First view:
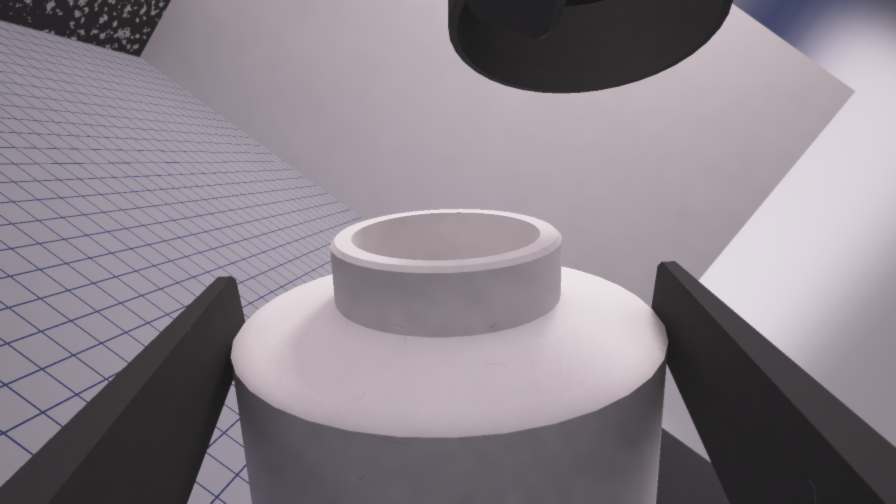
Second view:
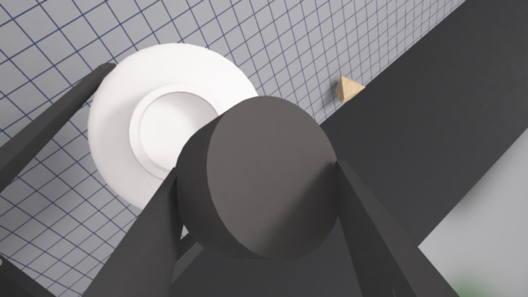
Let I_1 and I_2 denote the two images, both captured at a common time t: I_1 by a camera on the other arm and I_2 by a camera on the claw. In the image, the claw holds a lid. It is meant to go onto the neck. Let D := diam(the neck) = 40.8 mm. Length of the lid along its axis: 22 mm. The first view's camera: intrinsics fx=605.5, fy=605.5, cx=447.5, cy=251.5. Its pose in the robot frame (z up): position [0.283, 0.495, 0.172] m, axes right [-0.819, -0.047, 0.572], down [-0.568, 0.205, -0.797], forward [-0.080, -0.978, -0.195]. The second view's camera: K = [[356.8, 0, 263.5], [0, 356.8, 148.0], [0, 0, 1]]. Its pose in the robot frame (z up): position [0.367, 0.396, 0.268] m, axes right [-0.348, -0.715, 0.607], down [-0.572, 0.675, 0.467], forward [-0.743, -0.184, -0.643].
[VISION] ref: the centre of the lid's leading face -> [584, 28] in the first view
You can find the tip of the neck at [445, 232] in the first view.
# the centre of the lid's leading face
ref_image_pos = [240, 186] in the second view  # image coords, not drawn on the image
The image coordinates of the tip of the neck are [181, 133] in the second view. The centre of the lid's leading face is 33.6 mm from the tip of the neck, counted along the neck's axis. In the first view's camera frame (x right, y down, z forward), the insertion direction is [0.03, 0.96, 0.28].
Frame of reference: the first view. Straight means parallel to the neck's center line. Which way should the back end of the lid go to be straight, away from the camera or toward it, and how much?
Toward the camera, 29 degrees.

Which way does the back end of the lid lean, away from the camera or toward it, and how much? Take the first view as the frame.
Away from the camera, 29 degrees.

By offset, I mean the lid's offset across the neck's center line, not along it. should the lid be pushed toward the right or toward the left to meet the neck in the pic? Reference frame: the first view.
toward the left

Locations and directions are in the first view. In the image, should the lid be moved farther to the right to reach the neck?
No

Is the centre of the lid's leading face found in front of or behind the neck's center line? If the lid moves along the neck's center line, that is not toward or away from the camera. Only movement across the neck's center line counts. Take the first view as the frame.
behind
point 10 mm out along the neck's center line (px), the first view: [443, 177]
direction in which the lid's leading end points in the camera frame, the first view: [-0.01, 0.97, -0.23]
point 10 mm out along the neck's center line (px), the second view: [181, 134]
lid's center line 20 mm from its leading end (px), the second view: [277, 175]
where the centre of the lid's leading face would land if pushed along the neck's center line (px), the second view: [227, 171]
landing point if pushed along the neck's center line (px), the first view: [578, 225]

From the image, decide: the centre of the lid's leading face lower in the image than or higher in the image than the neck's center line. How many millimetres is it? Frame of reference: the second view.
lower, 15.8 mm

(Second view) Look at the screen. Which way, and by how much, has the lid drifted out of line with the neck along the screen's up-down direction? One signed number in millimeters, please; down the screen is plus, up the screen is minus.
+15.8 mm
